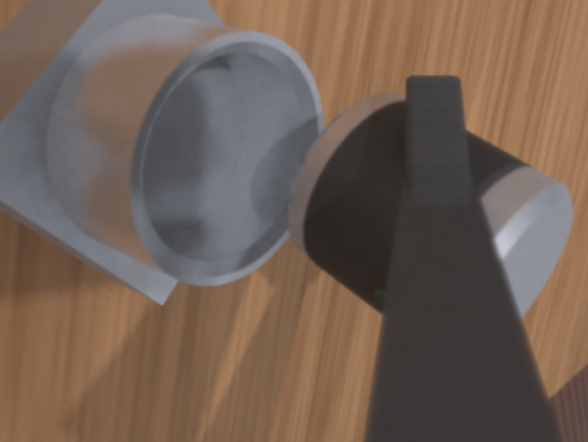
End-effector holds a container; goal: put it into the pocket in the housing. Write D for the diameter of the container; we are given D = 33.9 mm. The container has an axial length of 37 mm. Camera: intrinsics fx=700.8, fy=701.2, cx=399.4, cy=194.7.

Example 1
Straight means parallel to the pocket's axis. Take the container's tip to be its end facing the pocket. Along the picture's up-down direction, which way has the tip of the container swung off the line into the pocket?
Upward

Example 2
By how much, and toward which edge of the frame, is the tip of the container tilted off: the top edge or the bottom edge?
13.7° toward the top edge

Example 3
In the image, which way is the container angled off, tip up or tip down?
Tip up

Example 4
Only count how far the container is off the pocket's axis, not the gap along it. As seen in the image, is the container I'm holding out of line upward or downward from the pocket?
upward

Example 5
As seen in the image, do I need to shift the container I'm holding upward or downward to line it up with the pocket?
downward

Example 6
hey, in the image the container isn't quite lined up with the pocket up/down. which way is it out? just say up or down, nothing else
up

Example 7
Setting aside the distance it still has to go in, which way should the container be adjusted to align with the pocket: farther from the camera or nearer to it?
Nearer

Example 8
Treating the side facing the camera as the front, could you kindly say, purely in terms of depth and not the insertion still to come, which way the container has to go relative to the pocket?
Toward the front

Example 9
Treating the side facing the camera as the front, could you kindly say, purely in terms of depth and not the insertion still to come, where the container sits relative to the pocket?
Behind it
